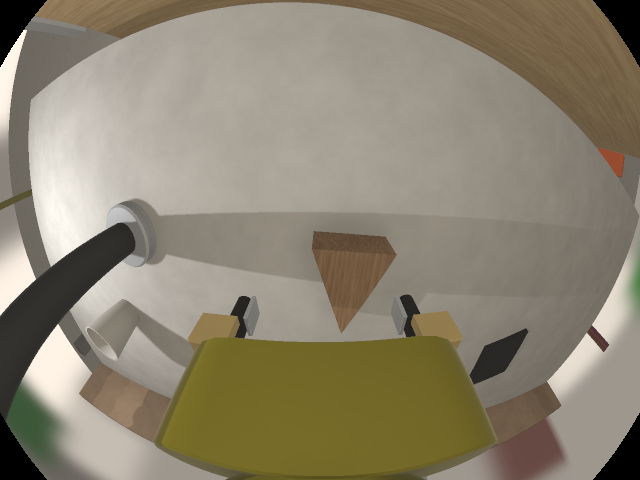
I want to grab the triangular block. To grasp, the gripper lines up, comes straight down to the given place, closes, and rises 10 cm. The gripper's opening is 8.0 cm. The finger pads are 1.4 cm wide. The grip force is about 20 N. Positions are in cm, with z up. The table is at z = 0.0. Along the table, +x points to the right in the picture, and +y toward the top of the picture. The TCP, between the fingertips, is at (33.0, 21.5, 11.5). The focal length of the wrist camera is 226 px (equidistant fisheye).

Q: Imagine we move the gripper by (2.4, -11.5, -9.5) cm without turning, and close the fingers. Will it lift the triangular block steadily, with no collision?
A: No

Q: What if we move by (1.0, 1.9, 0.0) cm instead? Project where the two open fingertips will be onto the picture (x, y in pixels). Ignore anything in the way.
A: (270, 279) and (414, 276)

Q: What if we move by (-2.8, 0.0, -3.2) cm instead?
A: (233, 274) and (342, 275)

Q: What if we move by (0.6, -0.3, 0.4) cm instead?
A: (266, 313) and (402, 311)
